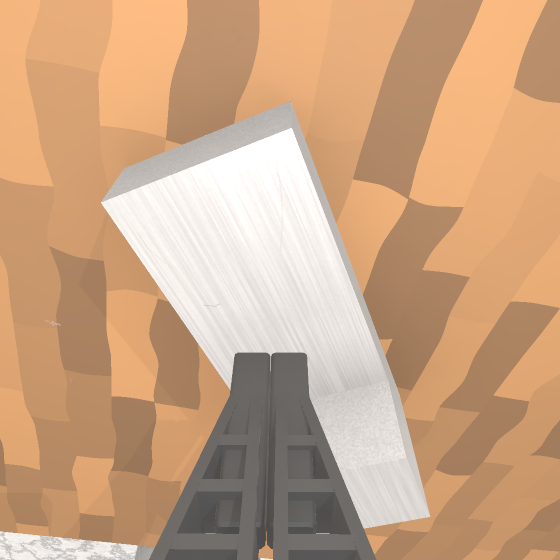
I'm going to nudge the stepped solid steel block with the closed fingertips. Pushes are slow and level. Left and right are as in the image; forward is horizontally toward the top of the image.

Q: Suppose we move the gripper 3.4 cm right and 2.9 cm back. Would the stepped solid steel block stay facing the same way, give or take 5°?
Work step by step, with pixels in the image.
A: The push goes from (271, 364) to (406, 443).
In the image, it goes mostly right.
The center of mass is at (300, 361). Projected to the push's height, it's at (302, 415).
The push's line passes above the center of mass.
Pushing right, above the center of mass, turns it clockwise.
Answer: No.

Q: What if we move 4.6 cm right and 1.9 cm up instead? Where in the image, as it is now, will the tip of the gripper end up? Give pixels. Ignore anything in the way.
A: (517, 442)

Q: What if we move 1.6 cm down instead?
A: (272, 315)

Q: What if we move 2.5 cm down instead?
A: (273, 294)

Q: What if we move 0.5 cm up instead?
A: (270, 382)

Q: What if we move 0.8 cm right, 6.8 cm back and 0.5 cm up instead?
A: (300, 536)

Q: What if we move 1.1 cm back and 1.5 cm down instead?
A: (272, 351)

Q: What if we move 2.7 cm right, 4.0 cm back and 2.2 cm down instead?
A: (362, 403)
